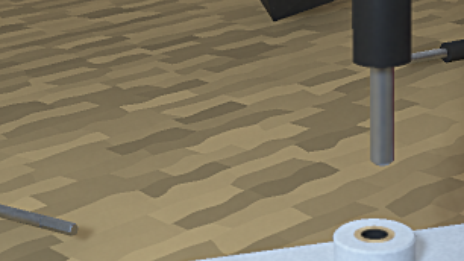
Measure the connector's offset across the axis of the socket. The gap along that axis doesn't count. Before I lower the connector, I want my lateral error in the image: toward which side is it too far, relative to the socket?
The right.
